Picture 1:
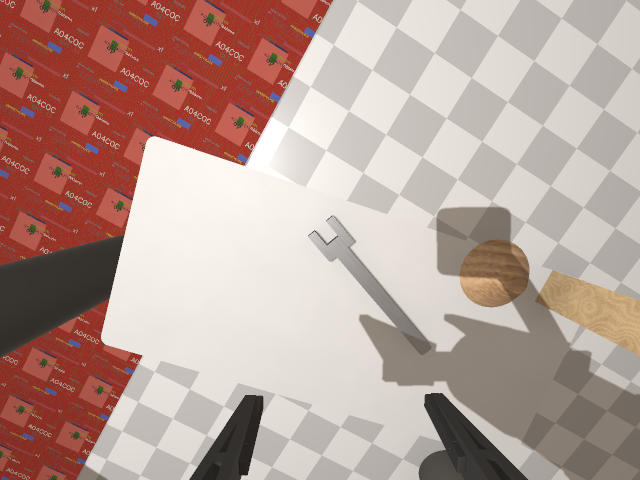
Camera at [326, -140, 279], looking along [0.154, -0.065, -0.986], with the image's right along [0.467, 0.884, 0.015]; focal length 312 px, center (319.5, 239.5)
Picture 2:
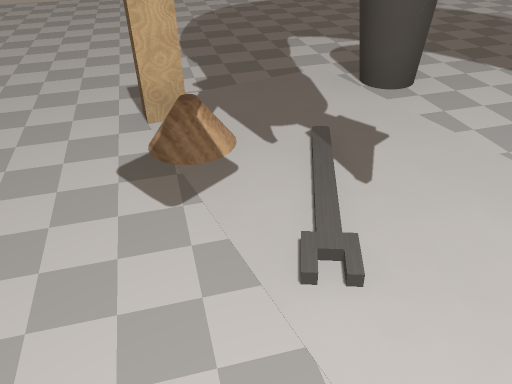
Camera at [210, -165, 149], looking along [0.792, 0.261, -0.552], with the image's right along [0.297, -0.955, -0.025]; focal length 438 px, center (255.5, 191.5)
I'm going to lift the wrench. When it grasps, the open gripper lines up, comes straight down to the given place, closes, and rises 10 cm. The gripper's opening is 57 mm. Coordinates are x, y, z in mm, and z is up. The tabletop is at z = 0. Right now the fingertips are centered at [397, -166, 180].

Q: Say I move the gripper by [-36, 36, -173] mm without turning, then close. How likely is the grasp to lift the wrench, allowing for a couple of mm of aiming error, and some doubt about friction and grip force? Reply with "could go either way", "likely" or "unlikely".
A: unlikely

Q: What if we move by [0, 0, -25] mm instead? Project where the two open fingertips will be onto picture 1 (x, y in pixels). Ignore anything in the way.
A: [273, 361] and [404, 360]

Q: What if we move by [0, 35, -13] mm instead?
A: [348, 339] and [493, 338]

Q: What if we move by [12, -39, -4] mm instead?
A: [191, 463] and [341, 462]

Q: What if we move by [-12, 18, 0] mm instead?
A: [291, 352] and [455, 351]
